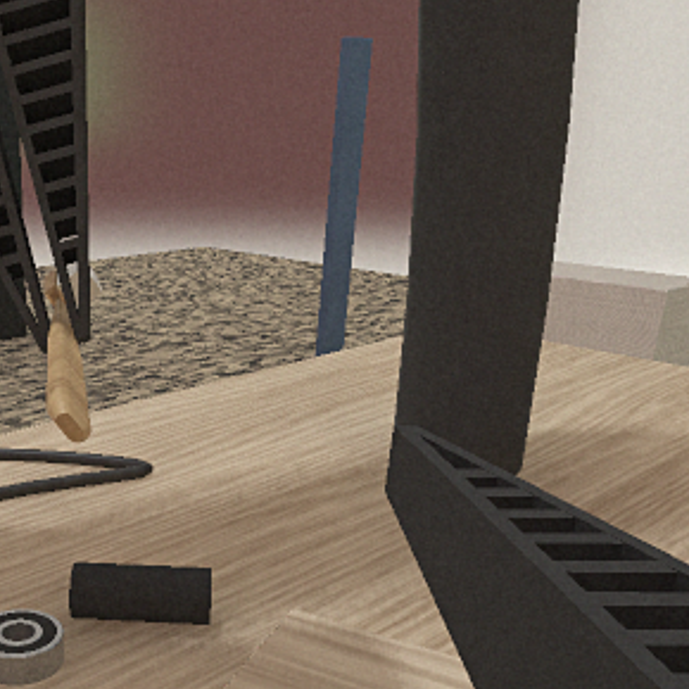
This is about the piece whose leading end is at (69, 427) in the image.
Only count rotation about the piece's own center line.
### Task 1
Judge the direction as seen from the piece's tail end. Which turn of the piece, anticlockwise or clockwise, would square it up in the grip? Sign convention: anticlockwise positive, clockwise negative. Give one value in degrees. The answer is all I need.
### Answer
+22
